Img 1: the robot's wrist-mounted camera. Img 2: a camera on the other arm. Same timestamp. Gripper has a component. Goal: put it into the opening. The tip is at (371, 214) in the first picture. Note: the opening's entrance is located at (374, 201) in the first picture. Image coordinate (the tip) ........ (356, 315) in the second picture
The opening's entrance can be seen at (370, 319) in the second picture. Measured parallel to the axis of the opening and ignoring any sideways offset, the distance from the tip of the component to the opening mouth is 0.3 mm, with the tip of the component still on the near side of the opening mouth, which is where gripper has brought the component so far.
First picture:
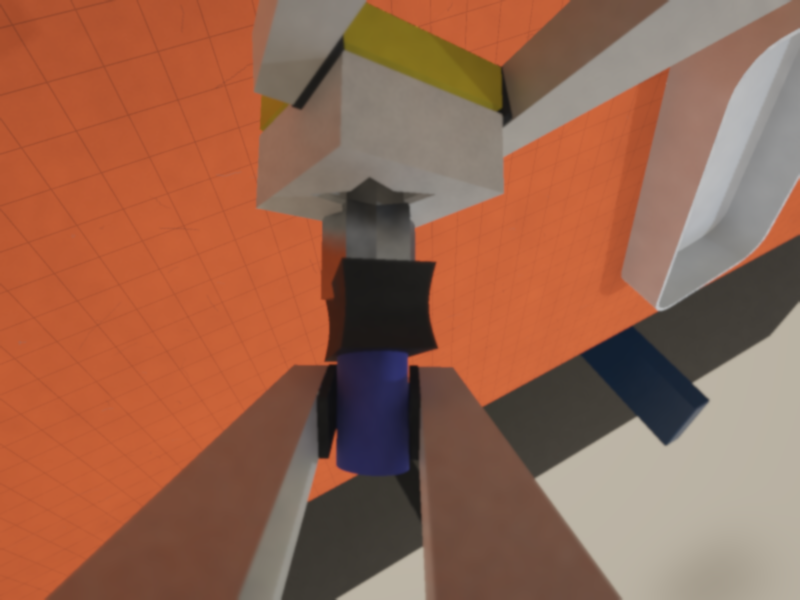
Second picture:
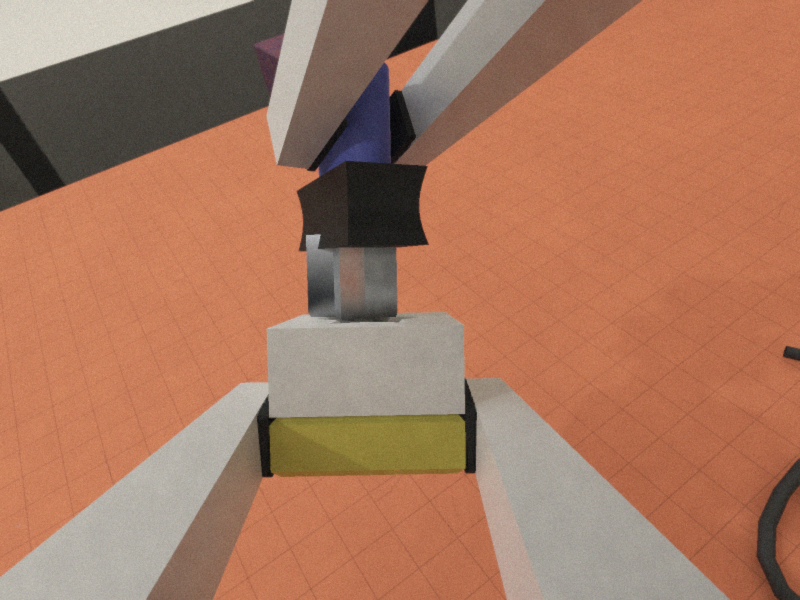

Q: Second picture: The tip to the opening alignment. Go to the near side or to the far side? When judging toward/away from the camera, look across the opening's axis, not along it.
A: near side

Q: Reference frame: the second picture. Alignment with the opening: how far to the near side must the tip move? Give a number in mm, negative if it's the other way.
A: 6.3

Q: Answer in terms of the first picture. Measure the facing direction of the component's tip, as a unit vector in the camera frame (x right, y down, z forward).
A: [-0.01, -0.99, 0.17]

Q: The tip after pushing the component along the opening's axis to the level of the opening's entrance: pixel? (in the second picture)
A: (356, 317)

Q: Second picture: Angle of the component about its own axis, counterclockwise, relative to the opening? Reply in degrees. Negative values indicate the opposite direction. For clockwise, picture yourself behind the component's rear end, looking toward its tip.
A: 23

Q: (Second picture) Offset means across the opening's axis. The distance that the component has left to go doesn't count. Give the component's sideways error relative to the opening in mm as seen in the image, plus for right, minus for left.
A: -2.9 mm

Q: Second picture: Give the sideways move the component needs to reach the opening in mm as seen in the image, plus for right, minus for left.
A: +2.9 mm

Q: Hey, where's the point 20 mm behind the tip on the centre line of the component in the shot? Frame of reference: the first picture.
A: (371, 311)

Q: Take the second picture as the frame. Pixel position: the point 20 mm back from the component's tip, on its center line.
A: (354, 222)

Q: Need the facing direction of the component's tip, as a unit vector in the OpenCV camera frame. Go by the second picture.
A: [0.02, 1.00, 0.07]

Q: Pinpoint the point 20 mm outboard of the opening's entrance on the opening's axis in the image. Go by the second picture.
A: (368, 220)

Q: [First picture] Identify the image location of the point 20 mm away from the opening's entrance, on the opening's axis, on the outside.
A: (372, 305)

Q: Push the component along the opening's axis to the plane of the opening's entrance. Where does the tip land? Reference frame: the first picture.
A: (371, 212)

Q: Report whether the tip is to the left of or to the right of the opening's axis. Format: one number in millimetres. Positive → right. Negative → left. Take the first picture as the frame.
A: -0.4

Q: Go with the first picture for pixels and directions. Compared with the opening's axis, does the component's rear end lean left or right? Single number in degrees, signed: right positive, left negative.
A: 1
